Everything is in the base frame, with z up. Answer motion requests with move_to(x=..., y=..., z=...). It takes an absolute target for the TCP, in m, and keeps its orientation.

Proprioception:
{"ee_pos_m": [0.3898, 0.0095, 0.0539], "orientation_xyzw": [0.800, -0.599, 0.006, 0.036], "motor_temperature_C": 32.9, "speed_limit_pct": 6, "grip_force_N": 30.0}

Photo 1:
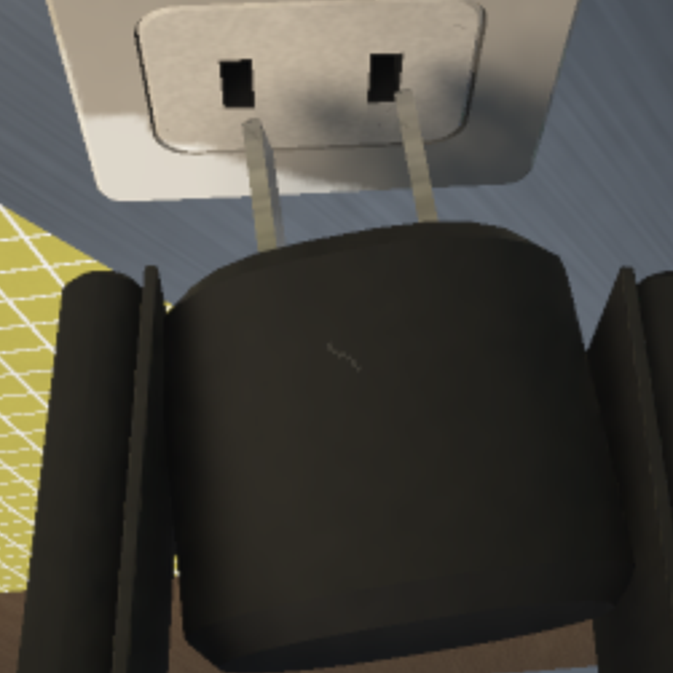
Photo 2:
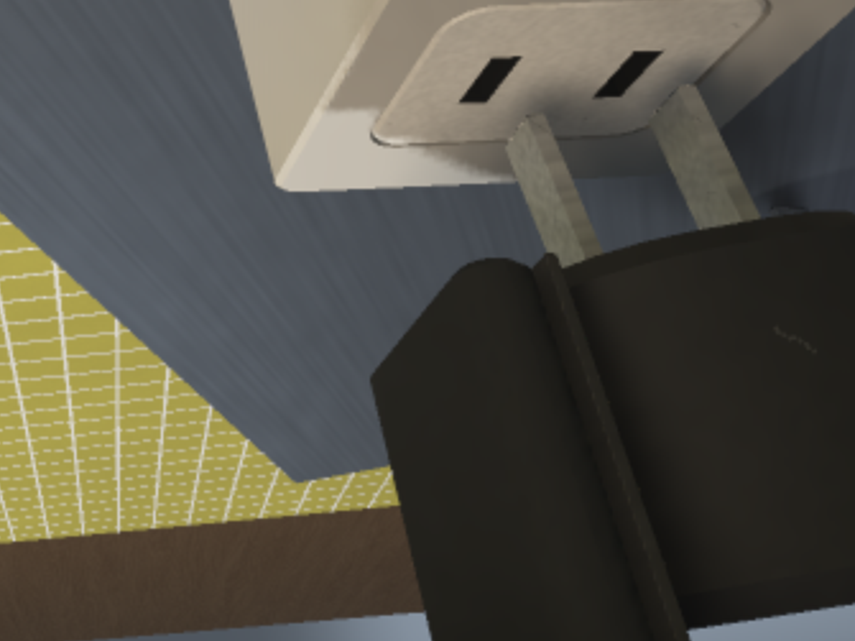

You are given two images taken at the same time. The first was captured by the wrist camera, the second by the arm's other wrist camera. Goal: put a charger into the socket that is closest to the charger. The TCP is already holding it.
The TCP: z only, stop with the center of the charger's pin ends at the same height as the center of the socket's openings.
move_to(x=0.3898, y=0.0095, z=0.0495)
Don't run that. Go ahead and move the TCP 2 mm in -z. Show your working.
Now at [0.3898, 0.0095, 0.0539]
Move by [0.0000, 0.0000, -0.0020]
x: 0.3898 + 0.0000 = 0.3898
y: 0.0095 + 0.0000 = 0.0095
z: 0.0539 - 0.0020 = 0.0519
Answer: move_to(x=0.3898, y=0.0095, z=0.0519)
